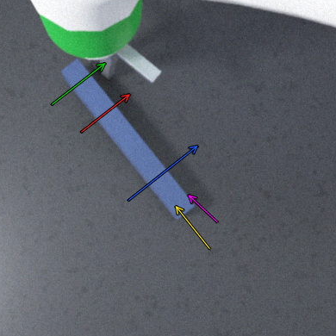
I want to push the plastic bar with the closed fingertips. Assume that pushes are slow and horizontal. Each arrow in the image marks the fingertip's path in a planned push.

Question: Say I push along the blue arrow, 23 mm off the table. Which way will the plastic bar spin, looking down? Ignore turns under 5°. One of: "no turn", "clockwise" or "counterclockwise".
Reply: counterclockwise
